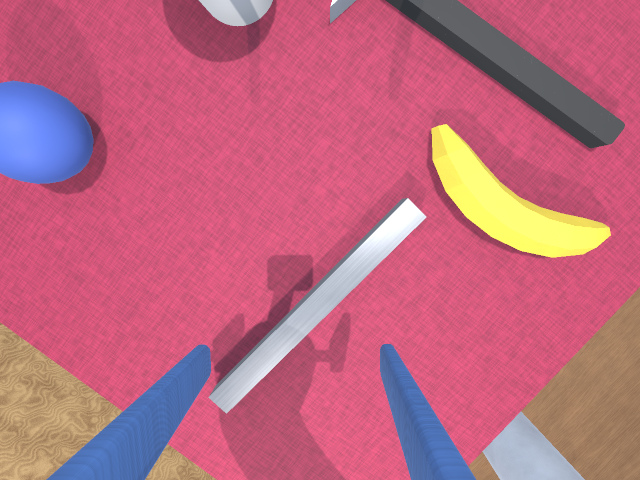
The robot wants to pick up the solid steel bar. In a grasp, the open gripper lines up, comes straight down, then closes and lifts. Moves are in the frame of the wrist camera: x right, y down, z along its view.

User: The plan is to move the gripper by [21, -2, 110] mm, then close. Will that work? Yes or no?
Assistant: No
